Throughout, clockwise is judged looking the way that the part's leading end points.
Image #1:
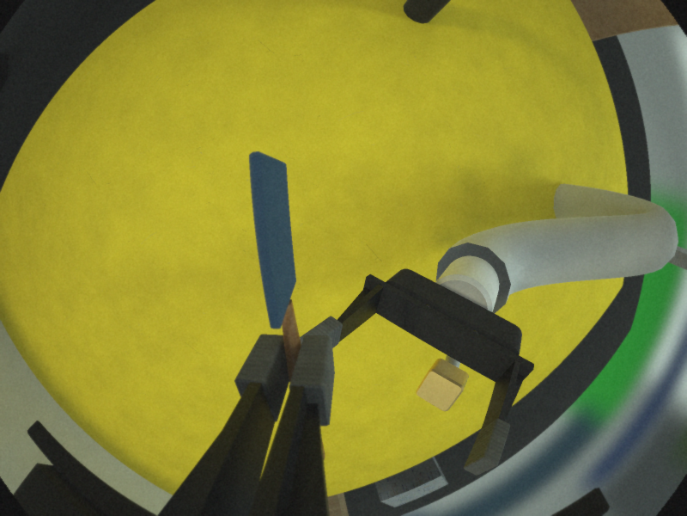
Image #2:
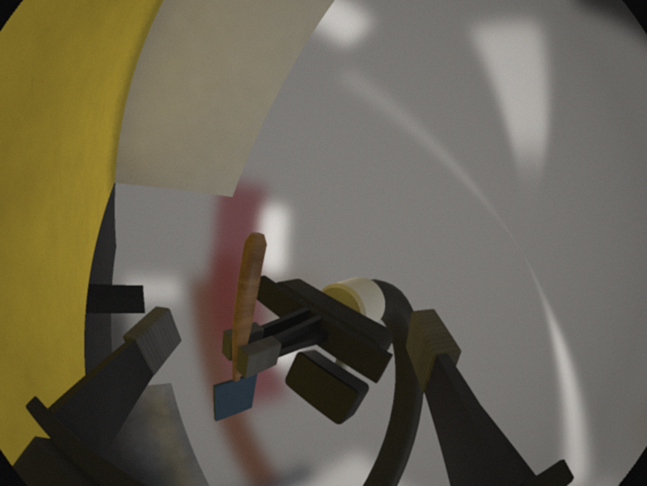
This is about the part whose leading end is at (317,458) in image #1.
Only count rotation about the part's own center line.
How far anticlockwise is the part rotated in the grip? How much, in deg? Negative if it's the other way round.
+5
